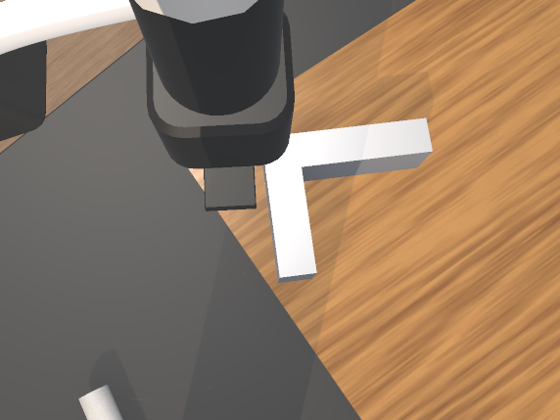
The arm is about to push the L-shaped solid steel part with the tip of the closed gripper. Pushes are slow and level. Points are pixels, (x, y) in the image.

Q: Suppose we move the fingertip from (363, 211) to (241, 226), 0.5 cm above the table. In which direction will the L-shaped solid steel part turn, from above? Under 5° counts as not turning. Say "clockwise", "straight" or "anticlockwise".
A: clockwise
